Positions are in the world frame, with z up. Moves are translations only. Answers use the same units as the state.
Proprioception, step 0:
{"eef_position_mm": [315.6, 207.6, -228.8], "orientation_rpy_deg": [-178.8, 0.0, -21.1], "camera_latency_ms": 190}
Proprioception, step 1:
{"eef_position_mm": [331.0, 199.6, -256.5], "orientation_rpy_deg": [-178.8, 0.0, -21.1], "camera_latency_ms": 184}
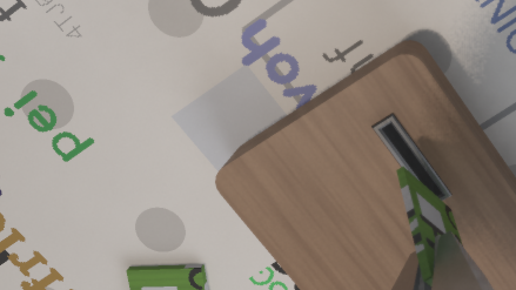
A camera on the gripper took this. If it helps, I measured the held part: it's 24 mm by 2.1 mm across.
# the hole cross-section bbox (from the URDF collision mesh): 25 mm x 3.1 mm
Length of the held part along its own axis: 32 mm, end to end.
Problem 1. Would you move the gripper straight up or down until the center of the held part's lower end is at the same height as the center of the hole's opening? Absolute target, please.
[331.0, 199.6, -262.9]
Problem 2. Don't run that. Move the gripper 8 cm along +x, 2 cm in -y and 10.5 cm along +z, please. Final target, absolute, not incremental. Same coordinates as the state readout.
[411.0, 179.6, -151.5]
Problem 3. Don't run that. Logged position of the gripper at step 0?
[315.6, 207.6, -228.8]
